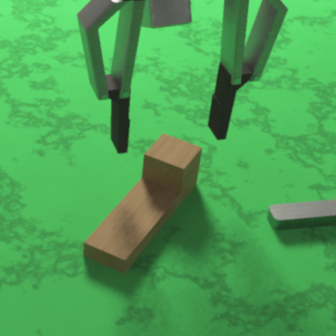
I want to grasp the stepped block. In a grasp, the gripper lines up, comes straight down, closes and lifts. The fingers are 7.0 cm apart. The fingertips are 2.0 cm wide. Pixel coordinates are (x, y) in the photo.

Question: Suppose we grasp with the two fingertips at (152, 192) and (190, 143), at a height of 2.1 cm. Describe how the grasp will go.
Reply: It's held firmly, and lifts cleanly.
